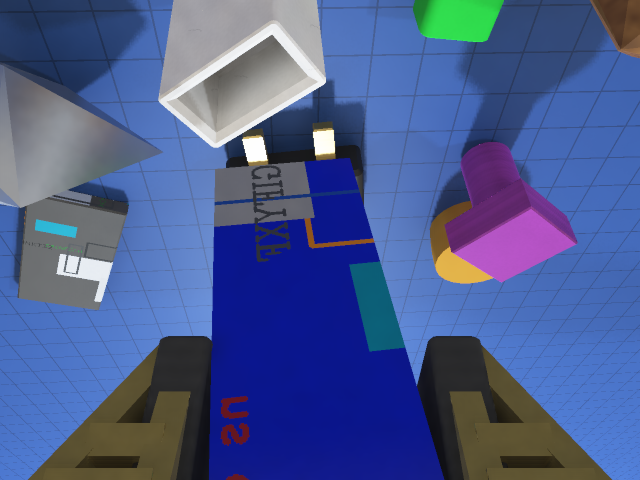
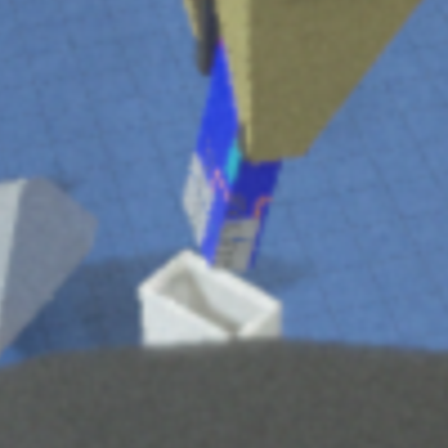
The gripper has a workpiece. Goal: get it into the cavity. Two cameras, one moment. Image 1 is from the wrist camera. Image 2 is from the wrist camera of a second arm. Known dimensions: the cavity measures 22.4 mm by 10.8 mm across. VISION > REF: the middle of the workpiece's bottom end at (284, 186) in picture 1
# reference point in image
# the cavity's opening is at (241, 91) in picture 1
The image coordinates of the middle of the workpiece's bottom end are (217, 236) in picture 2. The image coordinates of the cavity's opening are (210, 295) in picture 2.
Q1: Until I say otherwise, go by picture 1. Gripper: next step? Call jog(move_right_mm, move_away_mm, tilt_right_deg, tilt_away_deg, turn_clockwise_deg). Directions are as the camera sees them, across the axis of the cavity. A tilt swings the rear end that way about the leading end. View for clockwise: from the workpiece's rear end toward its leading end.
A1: jog(-7.0, 0.7, -2, 12, -34)
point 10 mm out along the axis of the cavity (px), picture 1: (241, 128)
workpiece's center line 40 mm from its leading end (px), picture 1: (313, 404)
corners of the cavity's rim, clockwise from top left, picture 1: (176, 102), (272, 38), (308, 80), (215, 137)
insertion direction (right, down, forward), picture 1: [-0.07, -0.80, 0.60]
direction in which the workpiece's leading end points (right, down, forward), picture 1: [-0.12, -0.65, 0.75]
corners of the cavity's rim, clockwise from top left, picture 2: (155, 286), (187, 260), (265, 304), (234, 333)
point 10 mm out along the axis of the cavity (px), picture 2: (209, 262)
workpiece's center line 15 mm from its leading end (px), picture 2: (231, 180)
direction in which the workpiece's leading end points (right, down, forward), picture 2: [-0.20, 0.66, 0.72]
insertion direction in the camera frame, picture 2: [0.01, 0.67, 0.74]
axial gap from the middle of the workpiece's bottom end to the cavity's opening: 24.0 mm
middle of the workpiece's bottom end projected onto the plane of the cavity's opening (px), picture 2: (219, 317)
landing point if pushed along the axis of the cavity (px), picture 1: (280, 89)
